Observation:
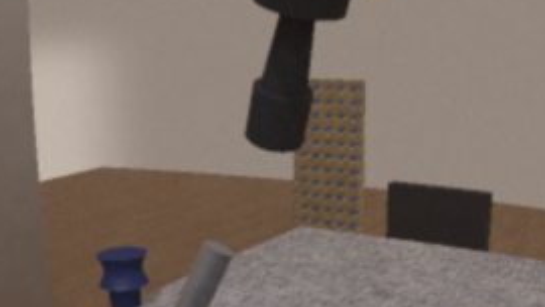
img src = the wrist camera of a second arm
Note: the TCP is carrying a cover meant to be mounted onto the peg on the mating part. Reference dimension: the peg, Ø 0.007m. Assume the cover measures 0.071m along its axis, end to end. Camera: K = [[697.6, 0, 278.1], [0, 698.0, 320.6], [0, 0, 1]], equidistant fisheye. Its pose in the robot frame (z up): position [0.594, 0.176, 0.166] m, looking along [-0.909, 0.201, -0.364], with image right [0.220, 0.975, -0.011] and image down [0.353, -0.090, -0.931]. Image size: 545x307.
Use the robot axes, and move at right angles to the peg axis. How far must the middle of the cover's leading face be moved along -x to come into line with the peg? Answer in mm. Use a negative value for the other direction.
-1.0

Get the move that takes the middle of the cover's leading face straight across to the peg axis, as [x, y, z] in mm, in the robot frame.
[1.0, -0.7, 0.3]

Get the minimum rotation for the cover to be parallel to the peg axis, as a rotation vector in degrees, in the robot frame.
[-19, -16, 9]

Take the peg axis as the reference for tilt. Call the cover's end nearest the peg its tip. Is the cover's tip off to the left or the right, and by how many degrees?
The right, 13.5°

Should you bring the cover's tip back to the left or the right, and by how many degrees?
The left, 13.5°

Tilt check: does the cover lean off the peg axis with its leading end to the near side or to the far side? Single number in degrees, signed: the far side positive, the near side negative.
22.8

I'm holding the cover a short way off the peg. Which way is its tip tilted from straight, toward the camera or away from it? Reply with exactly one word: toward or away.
away

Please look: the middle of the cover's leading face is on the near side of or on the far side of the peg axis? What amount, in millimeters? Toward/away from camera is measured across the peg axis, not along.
far side, 1.2 mm

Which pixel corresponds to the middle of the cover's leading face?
(273, 139)

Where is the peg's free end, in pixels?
(218, 247)

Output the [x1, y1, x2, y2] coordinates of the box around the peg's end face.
[204, 240, 233, 255]

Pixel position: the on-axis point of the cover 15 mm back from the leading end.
(286, 72)

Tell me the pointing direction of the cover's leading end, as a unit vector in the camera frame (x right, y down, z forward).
[-0.17, 0.73, 0.66]

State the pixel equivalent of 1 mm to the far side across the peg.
1.2

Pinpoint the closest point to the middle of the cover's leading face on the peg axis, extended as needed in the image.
(271, 138)

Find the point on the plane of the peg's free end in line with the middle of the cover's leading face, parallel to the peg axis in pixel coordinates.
(221, 247)

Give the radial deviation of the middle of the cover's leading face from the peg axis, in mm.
1.3 mm
